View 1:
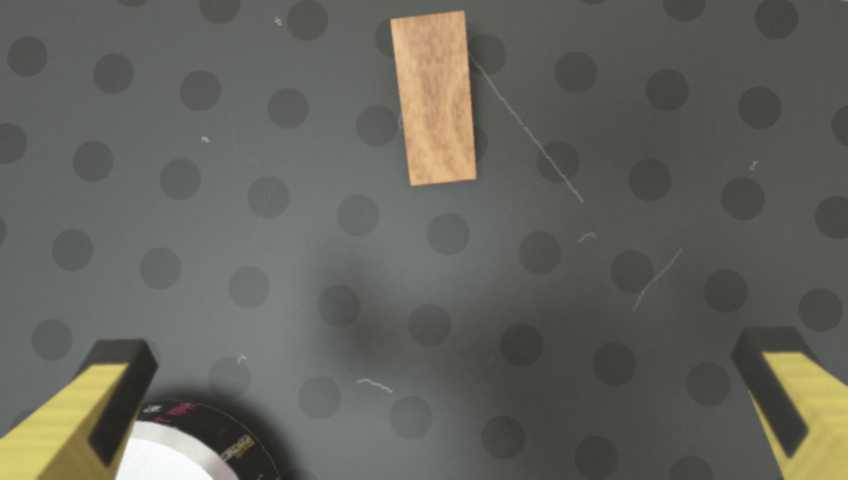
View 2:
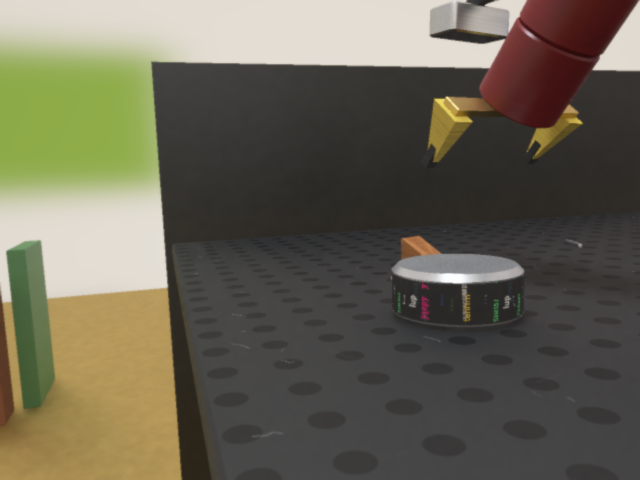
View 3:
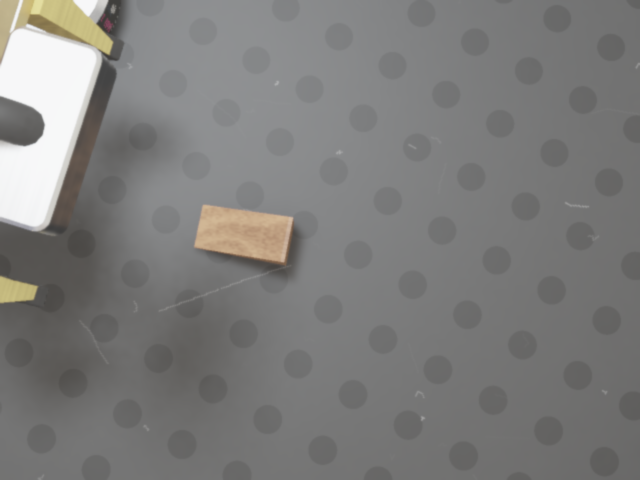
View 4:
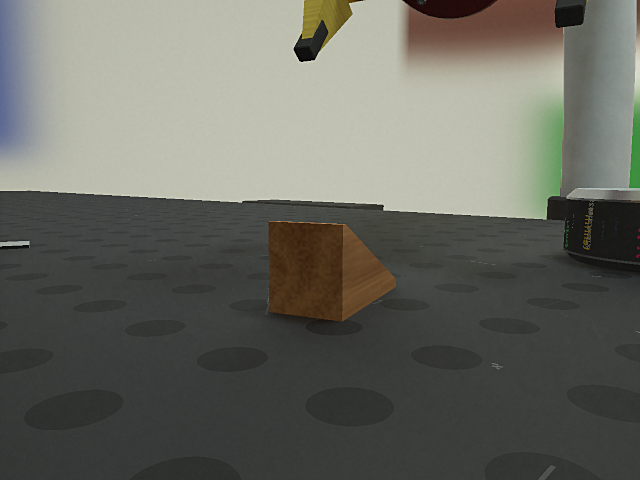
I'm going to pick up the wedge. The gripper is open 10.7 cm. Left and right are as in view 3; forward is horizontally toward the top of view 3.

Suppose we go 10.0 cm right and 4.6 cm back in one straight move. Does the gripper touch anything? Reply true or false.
false
